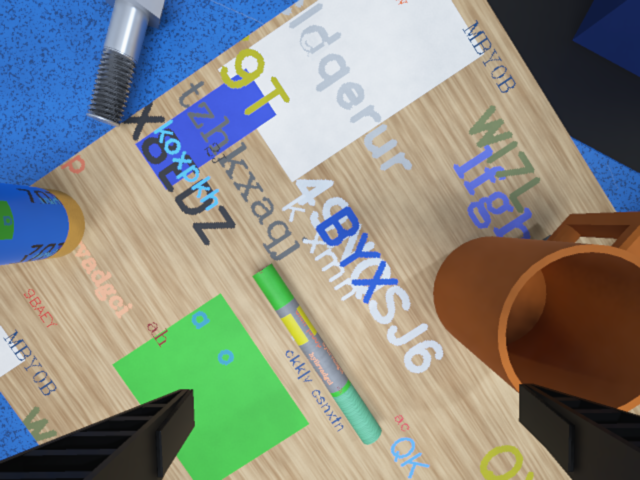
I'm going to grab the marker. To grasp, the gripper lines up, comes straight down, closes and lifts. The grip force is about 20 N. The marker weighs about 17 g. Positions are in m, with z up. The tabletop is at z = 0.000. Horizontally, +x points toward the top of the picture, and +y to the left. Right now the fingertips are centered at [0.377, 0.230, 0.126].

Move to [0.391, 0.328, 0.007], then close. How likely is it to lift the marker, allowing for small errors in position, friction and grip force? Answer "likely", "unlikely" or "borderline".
unlikely

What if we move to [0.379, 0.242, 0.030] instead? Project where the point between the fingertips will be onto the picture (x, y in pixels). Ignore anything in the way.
[321, 317]

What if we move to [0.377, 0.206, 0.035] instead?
[380, 323]

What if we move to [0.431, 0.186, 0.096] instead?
[455, 241]

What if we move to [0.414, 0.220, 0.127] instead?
[387, 297]
